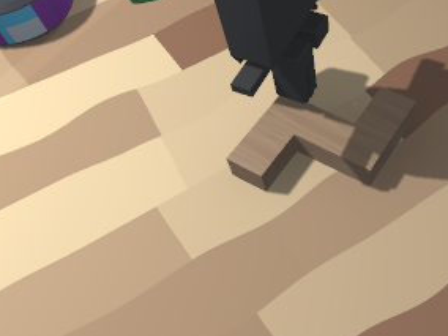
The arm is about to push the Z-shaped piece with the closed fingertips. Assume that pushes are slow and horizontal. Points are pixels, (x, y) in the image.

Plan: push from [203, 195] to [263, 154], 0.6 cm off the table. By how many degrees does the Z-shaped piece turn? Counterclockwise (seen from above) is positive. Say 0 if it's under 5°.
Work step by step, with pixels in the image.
In the image, it goes mostly right.
The center of mass is at [325, 137].
The push's line passes above the center of mass.
Pushing right, above the center of mass, turns it clockwise.
Answer: -7
